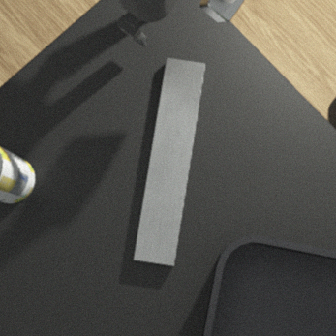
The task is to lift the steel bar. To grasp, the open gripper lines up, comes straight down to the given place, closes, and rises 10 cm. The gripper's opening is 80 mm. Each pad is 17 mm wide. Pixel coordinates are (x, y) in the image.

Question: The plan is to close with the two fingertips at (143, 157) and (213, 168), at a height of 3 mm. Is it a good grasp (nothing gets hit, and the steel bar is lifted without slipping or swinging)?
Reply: Yes.
